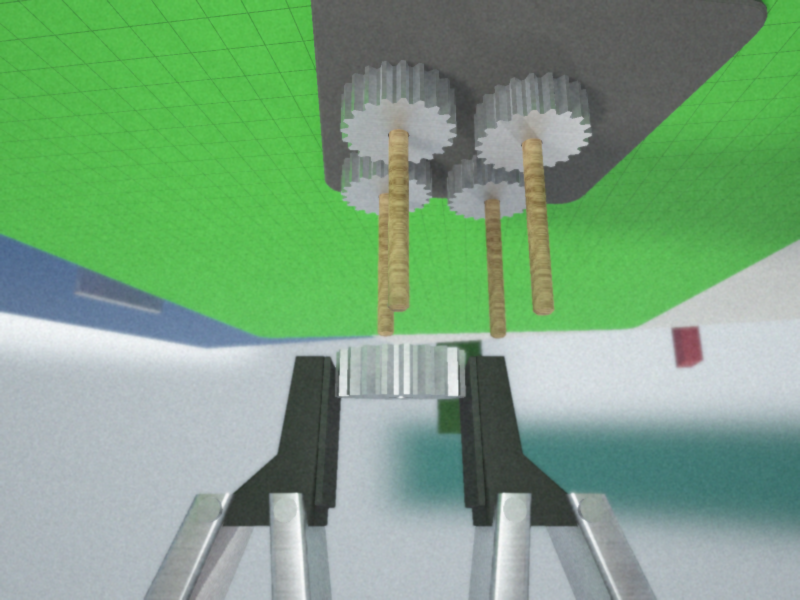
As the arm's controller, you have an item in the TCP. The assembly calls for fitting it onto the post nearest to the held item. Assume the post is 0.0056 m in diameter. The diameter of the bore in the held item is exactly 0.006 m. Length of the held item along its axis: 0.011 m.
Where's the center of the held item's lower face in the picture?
(400, 353)
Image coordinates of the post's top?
(398, 310)
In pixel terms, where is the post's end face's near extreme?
(398, 308)
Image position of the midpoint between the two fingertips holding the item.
(400, 370)
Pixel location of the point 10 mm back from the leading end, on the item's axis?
(400, 393)
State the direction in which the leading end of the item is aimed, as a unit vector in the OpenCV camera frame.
[0.00, -0.97, 0.23]
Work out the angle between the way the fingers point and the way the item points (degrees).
11.0°
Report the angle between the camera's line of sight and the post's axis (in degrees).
77.3°
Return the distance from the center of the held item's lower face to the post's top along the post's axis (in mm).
11 mm
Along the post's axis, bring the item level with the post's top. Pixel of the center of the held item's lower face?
(400, 311)
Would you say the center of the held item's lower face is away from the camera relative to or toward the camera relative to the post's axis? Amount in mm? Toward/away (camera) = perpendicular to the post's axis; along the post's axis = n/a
away, 1 mm
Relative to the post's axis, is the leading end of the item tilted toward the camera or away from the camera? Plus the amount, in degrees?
0.0°
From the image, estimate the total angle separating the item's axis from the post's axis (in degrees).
0.0°
